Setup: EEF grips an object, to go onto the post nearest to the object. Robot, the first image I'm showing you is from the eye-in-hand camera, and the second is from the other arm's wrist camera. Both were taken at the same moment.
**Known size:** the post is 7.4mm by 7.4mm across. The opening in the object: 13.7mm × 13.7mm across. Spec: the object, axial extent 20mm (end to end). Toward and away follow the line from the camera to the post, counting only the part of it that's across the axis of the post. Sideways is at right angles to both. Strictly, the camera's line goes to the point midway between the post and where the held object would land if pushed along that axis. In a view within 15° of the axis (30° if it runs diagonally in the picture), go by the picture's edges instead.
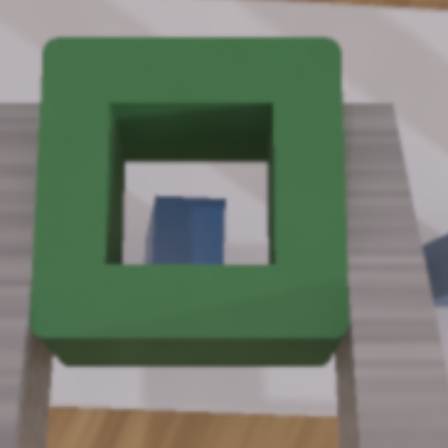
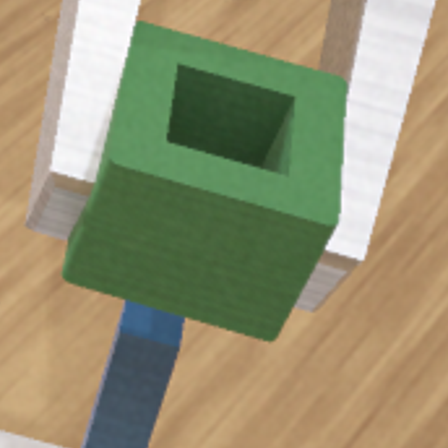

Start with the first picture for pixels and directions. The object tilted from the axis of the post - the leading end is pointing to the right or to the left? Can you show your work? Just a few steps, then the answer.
Leading end at (195, 232)
20 mm back along its center line: (190, 181)
If it were straight, that would be at (209, 206)
The difference has a component of 19.0 px to the left
At about 12.2 px/mm, that's 19.0 / 12.2 = 1.6 mm
Its tail end leans asin(1.6 / 20) = 5° that way, so its leading end points to the right
=> Right

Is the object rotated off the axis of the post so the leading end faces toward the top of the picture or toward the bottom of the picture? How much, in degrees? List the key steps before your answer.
Leading end at (195, 232)
20 mm back along its center line: (190, 181)
If it were straight, that would be at (209, 206)
The difference has a component of 24.5 px toward the top of the picture
At about 12.12 px/mm, that's 24.5 / 12.12 = 2.0 mm
Its tail end leans asin(2.0 / 20) = 6° that way, so its leading end points toward the bottom of the picture
=> Down, 6°

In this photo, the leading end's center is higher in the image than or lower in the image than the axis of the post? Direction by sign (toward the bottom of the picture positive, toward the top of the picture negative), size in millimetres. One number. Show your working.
Leading end at (195, 232), post at (189, 232)
Gap along the axis ≈ 12.2 mm
Pushed straight on, it lands at (188, 245)
Its miss has a component of 13.1 px toward the bottom of the picture
Scale that way ≈ 9.65 px/mm
Offset = 13.1 / 9.65 = 1.4 mm
=> 1.4

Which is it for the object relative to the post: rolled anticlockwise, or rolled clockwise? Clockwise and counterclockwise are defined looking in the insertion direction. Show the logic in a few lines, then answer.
Across its leading end, its midline runs from (62, 232) to (328, 232)
Matched to the post, that would run from (62, 228) to (329, 237)
So it's rolled about 2° anticlockwise
=> Anticlockwise
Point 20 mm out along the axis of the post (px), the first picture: (200, 208)
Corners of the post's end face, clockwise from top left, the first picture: (155, 195), (226, 198), (223, 269), (151, 266)
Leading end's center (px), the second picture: (177, 238)
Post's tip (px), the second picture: (153, 320)
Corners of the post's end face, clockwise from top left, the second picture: (126, 293), (186, 308), (180, 347), (119, 331)
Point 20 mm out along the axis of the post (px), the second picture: (192, 194)
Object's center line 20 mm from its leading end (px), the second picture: (231, 119)
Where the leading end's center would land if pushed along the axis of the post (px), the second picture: (154, 312)

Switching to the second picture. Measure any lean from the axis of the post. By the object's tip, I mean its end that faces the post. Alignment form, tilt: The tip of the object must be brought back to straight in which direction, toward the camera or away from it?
The tip must be brought back 5° toward the camera.
